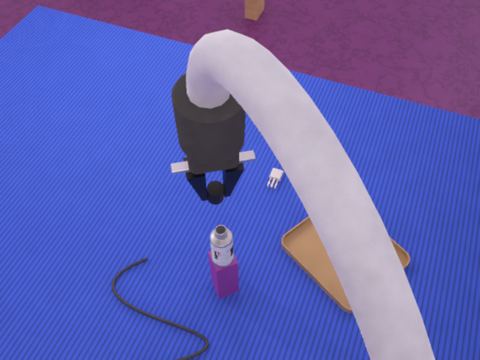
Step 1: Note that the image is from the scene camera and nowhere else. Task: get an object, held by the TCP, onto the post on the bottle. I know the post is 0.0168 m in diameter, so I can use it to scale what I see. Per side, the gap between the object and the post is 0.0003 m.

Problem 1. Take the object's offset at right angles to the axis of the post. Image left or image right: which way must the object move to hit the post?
Image right
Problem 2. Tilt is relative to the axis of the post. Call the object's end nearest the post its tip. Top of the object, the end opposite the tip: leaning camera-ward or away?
Camera-ward
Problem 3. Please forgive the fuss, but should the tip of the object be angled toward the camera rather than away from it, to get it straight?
Yes
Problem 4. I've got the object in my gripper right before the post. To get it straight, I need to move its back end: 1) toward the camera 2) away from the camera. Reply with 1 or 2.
2
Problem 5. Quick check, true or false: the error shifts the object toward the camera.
False
